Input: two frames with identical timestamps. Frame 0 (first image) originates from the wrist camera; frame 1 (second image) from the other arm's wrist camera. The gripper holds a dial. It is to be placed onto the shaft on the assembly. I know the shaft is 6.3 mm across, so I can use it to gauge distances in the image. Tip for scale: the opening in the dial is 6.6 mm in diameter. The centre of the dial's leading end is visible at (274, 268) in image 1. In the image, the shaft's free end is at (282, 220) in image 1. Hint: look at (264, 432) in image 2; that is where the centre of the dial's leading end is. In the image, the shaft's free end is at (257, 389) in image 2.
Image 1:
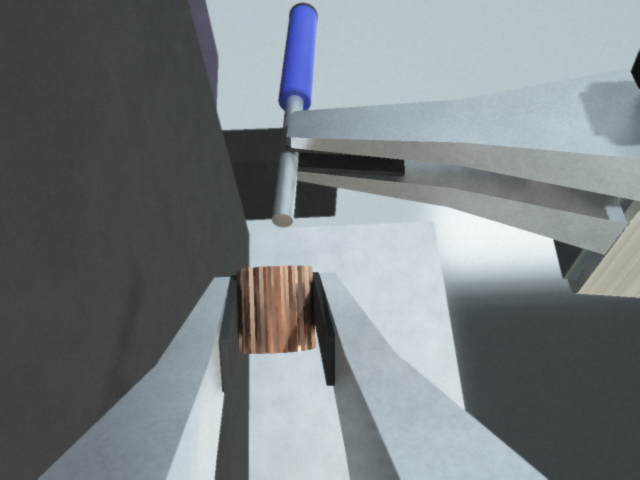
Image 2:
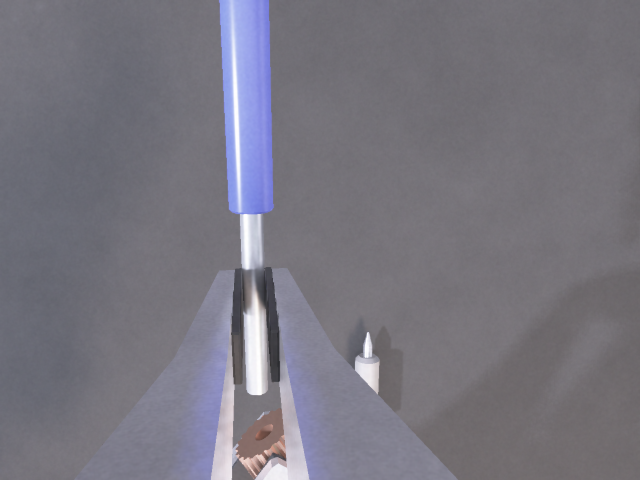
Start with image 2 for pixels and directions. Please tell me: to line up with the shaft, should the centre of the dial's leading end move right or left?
Left
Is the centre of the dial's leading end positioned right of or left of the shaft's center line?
Right
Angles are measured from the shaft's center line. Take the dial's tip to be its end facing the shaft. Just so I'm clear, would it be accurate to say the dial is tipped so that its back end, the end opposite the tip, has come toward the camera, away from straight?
Yes
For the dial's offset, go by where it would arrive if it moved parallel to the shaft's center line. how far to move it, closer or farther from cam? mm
closer, 1 mm
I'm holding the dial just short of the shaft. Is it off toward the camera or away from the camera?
It's off away from the camera.
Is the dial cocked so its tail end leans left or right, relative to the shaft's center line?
Right
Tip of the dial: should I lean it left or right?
Right.
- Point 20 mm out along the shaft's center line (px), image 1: (276, 277)
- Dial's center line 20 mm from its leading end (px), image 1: (277, 341)
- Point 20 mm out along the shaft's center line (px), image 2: (259, 446)
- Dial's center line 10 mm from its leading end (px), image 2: (281, 456)
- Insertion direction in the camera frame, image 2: [0.00, -0.96, -0.27]
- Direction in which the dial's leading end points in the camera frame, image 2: [-0.52, -0.82, -0.22]
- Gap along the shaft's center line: 16 mm
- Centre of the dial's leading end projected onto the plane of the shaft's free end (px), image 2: (262, 387)
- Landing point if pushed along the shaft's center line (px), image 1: (279, 224)
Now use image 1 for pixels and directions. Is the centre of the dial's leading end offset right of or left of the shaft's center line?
Left
